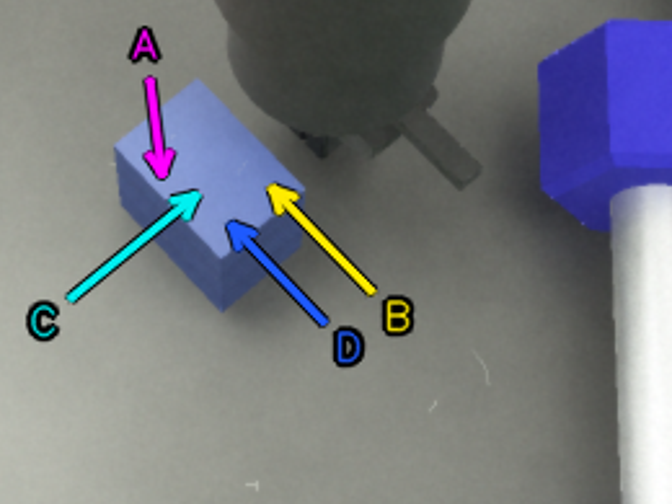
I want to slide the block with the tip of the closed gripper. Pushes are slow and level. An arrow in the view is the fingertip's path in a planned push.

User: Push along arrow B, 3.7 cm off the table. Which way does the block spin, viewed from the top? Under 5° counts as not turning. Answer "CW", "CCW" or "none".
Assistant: CCW
